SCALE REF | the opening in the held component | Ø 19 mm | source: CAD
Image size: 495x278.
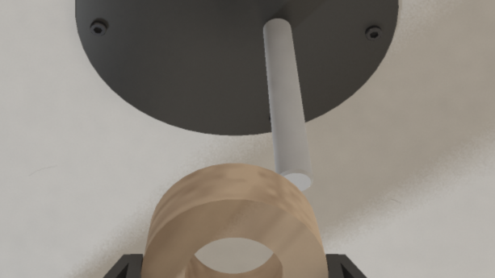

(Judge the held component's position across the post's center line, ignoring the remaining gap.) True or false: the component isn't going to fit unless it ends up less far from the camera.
False
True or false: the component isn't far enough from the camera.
True
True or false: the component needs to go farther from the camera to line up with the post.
True
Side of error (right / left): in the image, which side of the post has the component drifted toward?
Left
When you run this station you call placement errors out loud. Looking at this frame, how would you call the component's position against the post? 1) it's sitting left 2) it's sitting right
1
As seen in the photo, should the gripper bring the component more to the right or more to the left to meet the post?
It should bring it more to the right.
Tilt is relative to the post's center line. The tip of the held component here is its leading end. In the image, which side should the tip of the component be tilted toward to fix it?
Right
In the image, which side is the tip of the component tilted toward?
Left
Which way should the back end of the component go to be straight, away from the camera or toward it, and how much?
Away from the camera, 21.0 degrees.
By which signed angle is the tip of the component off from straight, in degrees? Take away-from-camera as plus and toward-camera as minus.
+21.0°
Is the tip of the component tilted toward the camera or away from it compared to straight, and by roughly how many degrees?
Away from the camera, 21.0°
